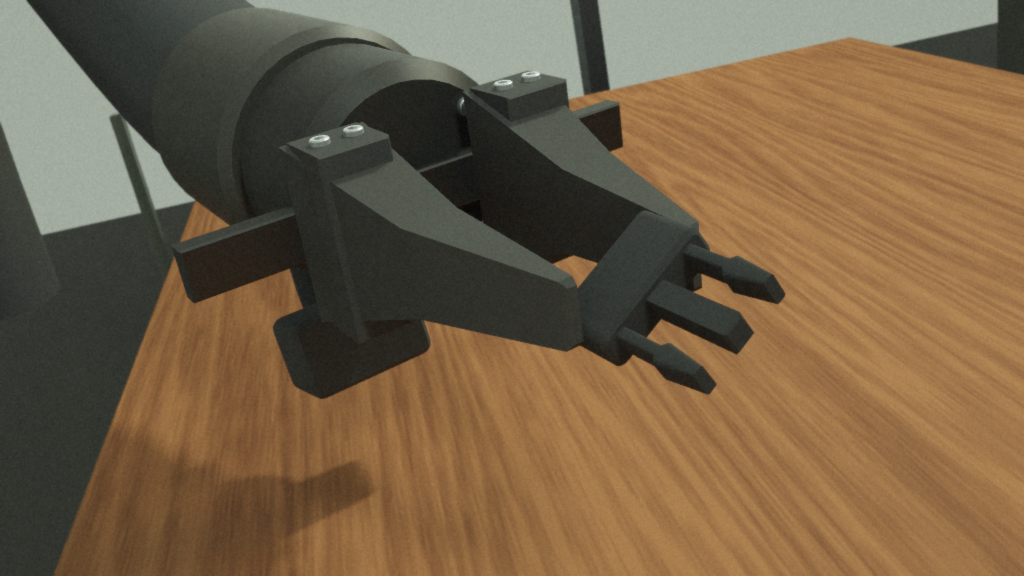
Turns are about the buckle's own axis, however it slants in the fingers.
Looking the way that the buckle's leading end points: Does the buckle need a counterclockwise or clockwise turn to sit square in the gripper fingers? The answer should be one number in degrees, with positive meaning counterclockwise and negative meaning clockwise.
31
